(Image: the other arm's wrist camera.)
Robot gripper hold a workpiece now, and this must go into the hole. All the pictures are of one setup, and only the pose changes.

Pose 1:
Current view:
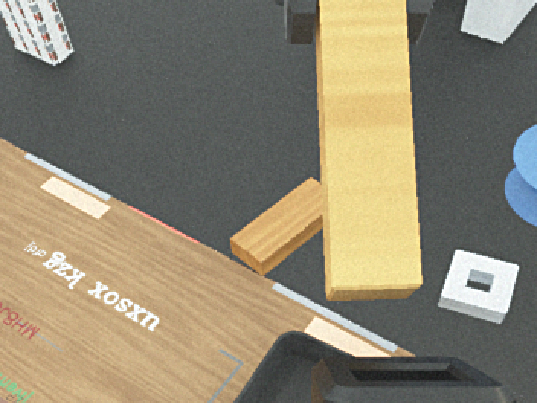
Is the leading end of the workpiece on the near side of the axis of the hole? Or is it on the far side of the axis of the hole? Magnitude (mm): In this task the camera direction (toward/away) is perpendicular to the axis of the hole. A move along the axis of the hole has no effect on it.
far side, 1 mm
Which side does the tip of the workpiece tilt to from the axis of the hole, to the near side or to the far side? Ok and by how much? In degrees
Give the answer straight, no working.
near side, 16°
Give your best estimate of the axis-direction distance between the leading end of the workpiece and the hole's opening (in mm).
14 mm

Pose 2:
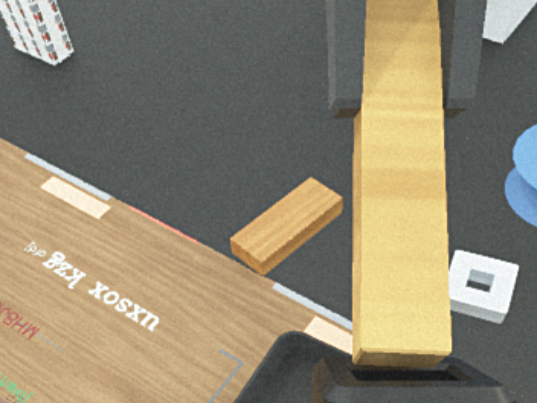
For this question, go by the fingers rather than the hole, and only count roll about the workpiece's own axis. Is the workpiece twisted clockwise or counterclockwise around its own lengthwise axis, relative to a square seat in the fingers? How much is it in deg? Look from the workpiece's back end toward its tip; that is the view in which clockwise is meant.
counterclockwise, 1°
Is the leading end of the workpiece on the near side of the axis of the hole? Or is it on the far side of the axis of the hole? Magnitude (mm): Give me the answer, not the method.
near side, 2 mm
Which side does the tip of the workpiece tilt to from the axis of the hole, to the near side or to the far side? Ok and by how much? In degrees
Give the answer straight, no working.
near side, 26°
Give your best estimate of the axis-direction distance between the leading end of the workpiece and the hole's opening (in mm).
2 mm

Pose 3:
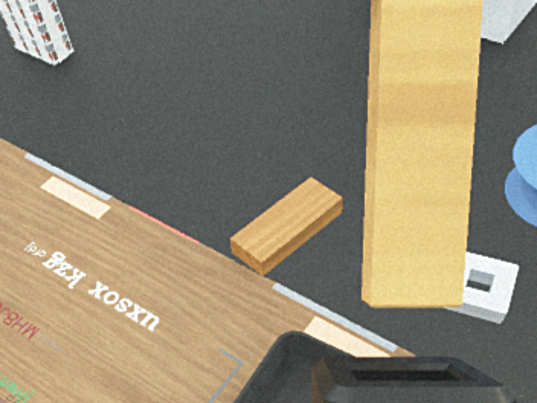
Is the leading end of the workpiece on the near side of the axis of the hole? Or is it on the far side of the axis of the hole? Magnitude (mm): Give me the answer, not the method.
0 mm
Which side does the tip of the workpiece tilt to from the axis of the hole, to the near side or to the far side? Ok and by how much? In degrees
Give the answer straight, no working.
0°
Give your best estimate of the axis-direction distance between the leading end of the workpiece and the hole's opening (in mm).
12 mm

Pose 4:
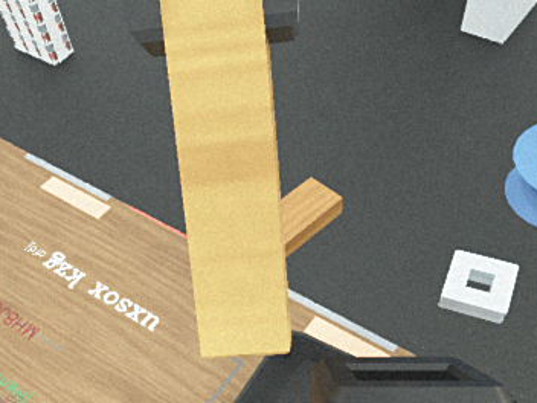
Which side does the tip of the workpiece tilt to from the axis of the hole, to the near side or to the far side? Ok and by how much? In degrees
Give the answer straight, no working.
far side, 4°
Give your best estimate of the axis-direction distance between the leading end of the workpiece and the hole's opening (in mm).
4 mm

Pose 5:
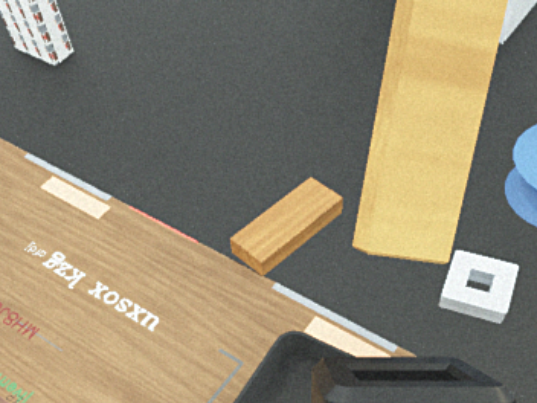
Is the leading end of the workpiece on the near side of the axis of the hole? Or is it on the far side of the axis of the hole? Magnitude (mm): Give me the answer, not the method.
far side, 8 mm
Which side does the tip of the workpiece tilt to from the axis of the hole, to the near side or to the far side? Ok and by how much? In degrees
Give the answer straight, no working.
far side, 3°
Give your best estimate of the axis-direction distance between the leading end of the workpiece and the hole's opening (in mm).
20 mm

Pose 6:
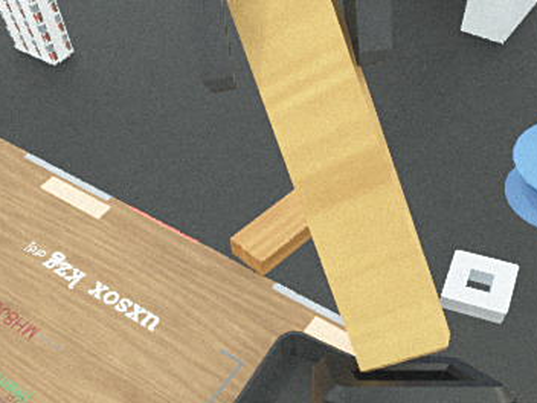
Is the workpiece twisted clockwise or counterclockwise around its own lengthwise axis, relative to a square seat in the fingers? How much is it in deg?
clockwise, 19°
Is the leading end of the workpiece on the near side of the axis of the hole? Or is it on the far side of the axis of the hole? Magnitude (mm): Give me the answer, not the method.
0 mm
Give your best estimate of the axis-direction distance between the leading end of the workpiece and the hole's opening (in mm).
3 mm

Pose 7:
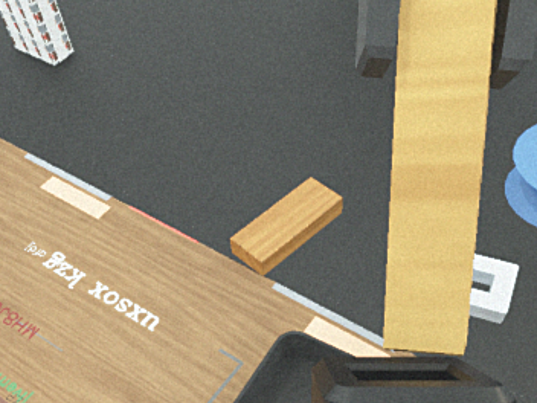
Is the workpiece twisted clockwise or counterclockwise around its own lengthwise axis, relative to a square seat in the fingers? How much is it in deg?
clockwise, 20°
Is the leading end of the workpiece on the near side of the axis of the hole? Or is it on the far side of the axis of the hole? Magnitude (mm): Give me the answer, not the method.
far side, 16 mm
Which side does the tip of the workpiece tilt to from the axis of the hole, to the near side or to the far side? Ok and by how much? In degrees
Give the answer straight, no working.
far side, 5°
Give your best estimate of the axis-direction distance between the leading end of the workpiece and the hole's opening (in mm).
2 mm

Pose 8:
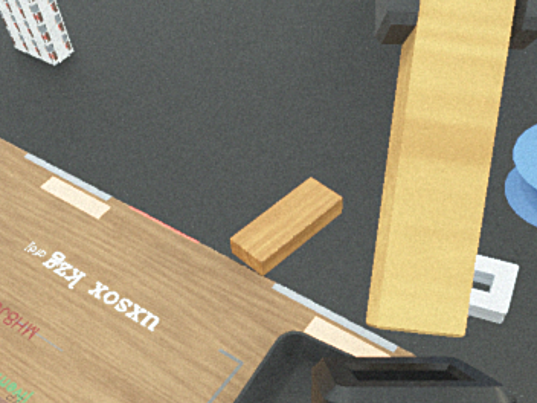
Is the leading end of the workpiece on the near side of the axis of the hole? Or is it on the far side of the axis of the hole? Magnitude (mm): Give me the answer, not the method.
far side, 2 mm
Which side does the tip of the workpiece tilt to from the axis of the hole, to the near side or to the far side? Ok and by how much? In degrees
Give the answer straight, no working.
near side, 6°
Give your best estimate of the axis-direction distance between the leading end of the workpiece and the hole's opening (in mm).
7 mm
